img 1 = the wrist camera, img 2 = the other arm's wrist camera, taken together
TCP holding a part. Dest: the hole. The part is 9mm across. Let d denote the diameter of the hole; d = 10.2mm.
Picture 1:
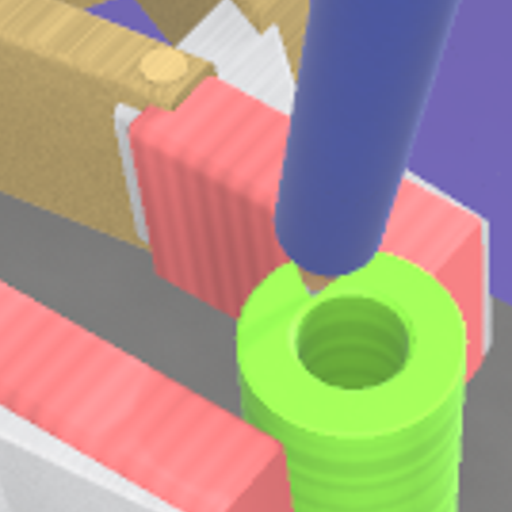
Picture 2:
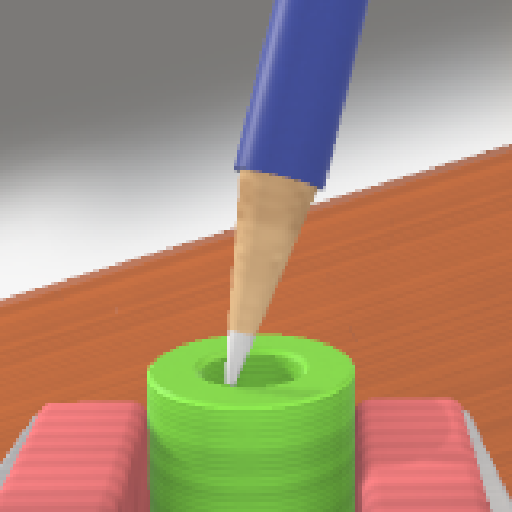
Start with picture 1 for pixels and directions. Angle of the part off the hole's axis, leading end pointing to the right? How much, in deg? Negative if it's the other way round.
-5

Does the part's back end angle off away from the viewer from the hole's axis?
no

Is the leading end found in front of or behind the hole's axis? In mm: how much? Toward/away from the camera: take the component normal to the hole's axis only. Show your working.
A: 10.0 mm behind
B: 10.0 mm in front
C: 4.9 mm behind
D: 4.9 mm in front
Picture 1: leading end at (312, 291), hole at (352, 338)
Picture 2: leading end at (229, 384), hole at (251, 366)
Let g be the gap along the axis, d the offset away from picture 1's camera, and s the offset to the right in picture 1
s ≈ -3.4 mm
In picture 1 it looks 4.1 mm out along the axis: 0.58 g + 0.81 d + 0.01 s = 4.1
In picture 2 it looks -1.6 mm out along the axis: 0.94 g - 0.19 d + 0.29 s = -1.6
Solving: g = 0.3 mm, d = 4.9 mm
=> C

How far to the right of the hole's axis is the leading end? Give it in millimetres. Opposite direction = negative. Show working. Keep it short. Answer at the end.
Leading end at (312, 291), hole at (352, 338)
Gap along the axis ≈ 0.3 mm
Pushed straight in, it lands at (312, 294)
Its miss has a component of 38.7 px to the left
Scale that way ≈ 11.22 px/mm
Offset = 38.7 / 11.22 = 3.4 mm
=> -3.4
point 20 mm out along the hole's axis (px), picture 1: (350, 192)
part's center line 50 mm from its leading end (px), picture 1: (363, 86)
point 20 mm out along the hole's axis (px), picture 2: (250, 167)
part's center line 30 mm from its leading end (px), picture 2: (303, 78)
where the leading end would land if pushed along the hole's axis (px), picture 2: (229, 387)

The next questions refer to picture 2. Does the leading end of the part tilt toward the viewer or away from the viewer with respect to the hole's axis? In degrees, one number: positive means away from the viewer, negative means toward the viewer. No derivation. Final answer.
-16

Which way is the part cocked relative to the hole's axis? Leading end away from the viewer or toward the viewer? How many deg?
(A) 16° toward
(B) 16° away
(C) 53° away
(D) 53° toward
A
